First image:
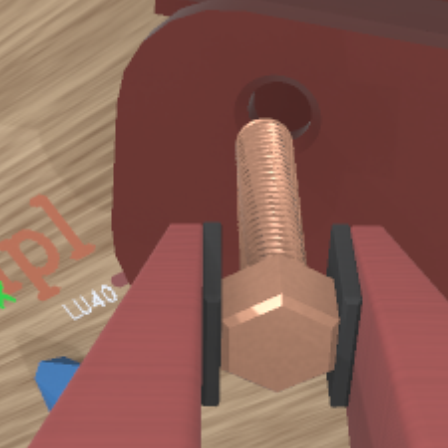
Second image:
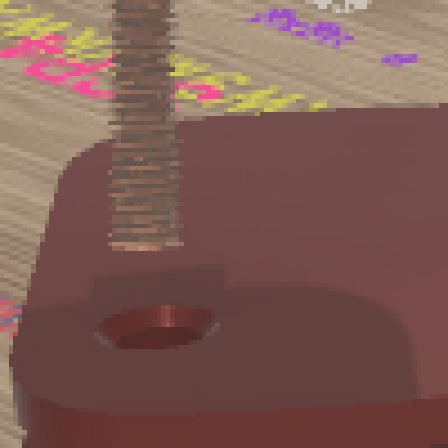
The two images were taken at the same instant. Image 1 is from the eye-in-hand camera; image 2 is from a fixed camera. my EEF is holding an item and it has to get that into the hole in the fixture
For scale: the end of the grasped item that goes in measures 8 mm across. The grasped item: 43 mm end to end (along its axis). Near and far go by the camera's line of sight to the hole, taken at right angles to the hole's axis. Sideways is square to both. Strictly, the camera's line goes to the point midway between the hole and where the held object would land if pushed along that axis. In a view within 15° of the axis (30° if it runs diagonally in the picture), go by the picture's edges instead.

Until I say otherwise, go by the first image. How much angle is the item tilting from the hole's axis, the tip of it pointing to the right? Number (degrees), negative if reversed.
-15.7
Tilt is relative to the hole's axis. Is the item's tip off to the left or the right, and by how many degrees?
The left, 15.7°
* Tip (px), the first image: x=264, y=141
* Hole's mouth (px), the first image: x=277, y=117
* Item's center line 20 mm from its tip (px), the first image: x=270, y=225
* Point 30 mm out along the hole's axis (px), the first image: x=226, y=218
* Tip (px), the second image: x=146, y=246
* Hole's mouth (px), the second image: x=157, y=327
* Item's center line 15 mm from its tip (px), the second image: x=143, y=100
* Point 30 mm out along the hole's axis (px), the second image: x=128, y=48
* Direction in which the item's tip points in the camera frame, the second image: [0.00, 0.98, 0.21]
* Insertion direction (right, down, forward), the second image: [0.06, 0.89, 0.46]
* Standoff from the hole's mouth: 8.9 mm
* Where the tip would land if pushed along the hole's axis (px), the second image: x=154, y=327
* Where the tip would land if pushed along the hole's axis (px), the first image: x=277, y=115
